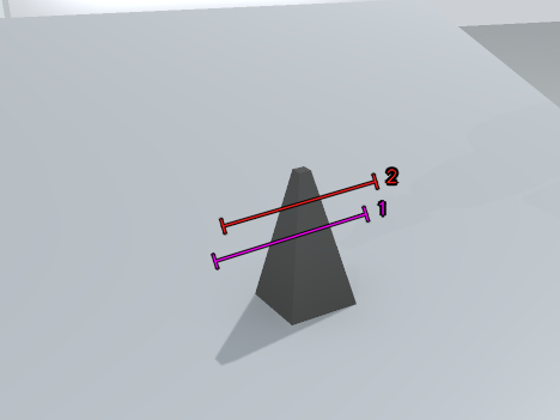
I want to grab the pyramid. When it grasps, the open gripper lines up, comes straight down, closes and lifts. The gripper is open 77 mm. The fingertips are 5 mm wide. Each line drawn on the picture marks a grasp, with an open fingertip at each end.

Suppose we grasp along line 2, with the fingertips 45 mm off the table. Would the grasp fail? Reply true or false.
false
